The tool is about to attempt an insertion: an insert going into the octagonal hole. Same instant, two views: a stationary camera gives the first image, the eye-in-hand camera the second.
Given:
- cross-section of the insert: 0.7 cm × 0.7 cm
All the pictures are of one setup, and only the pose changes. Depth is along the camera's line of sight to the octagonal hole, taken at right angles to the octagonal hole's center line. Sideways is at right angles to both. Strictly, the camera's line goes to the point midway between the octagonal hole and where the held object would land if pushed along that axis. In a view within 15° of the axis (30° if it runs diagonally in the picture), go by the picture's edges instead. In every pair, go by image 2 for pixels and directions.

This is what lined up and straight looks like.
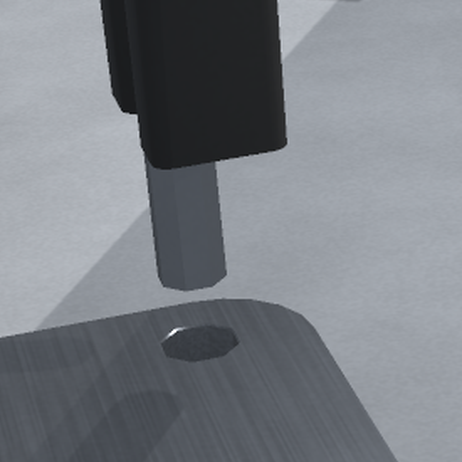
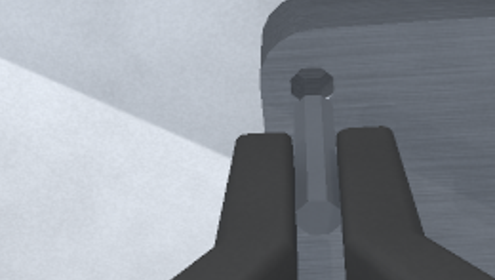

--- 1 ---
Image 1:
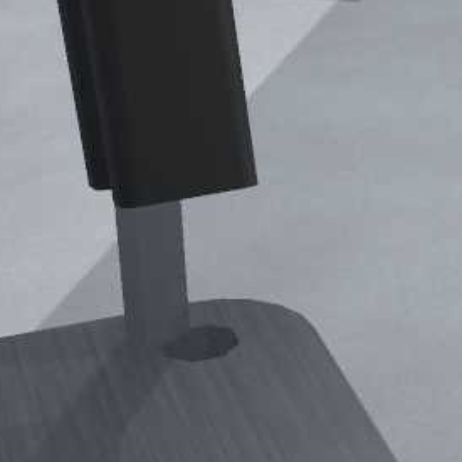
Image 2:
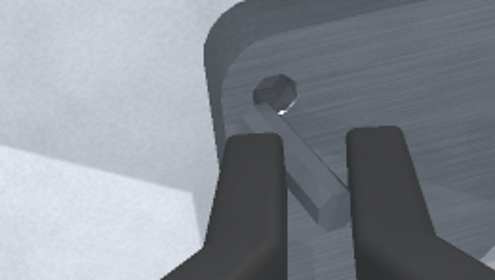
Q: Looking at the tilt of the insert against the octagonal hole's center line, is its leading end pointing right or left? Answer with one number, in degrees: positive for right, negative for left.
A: -9.7
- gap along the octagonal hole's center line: 1.2 mm

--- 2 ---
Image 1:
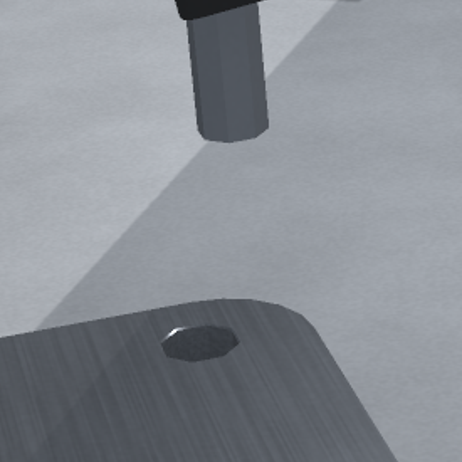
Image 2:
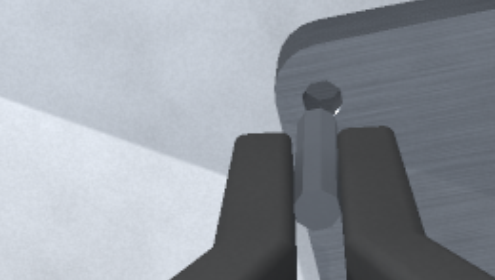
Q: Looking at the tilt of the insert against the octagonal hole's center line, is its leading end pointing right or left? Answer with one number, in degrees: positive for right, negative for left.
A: 0.0
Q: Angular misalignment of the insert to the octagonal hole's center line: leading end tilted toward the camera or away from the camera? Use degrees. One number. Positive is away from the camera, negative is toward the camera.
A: 0.0
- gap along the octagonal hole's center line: 24.0 mm

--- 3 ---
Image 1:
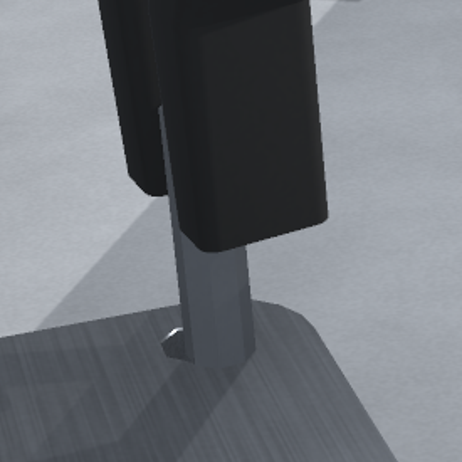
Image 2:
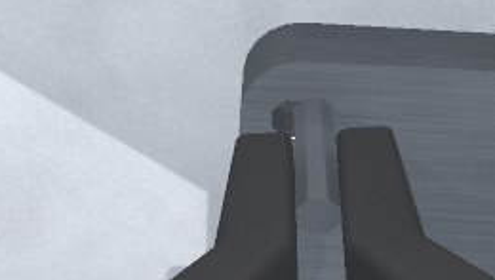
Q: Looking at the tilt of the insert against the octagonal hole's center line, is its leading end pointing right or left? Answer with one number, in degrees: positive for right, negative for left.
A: 0.0
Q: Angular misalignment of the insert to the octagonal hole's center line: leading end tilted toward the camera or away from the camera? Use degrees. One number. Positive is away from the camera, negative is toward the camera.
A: 0.0
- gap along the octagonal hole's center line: 0.2 mm

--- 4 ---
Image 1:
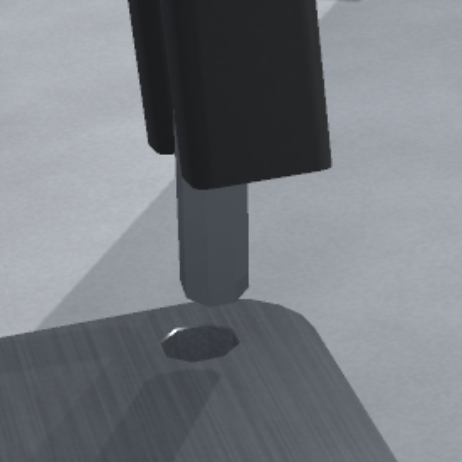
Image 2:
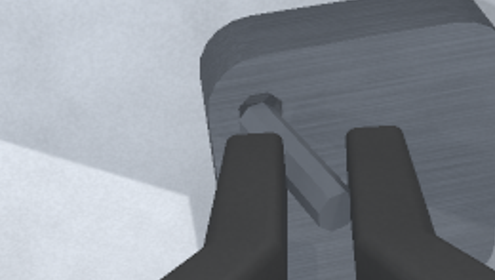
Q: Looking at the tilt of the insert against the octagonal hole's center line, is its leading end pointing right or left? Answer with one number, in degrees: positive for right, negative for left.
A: -16.8
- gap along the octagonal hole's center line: 5.9 mm

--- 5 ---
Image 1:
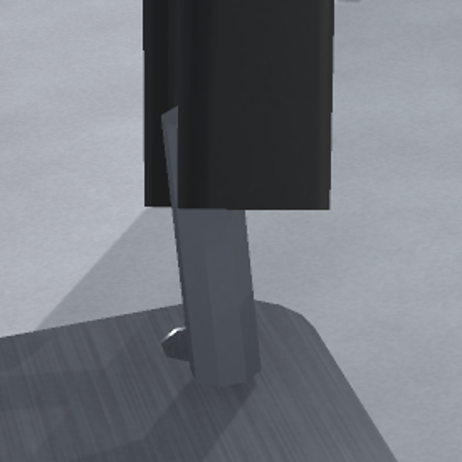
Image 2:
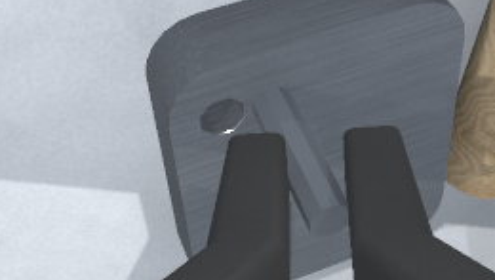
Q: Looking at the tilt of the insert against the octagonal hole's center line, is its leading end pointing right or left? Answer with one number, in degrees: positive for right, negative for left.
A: +2.4
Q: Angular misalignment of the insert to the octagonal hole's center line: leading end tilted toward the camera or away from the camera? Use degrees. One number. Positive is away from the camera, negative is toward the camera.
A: +0.9
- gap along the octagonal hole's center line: 0.9 mm
